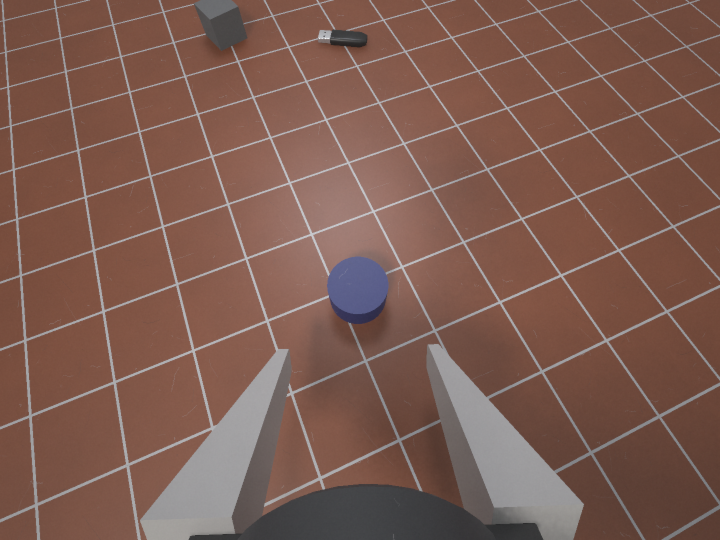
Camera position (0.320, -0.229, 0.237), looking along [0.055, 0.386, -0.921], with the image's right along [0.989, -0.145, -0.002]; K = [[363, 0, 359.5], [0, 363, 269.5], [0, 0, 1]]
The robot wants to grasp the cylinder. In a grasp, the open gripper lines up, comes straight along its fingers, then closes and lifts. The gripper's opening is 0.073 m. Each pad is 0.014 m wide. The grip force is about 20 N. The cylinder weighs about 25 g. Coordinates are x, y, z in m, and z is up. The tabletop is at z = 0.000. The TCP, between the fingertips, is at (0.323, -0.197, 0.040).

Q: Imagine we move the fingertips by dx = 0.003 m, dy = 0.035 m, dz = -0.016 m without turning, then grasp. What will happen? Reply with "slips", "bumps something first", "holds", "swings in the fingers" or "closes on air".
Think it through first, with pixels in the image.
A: Open fingertips: (296, 304) and (415, 301)
Their height above the table: 0.024 m
Way in: clear.
The fingers overlap it by 0.005 m from their tips.
They meet a corner or a slope.
That's too steep for friction to hold.
Answer: slips
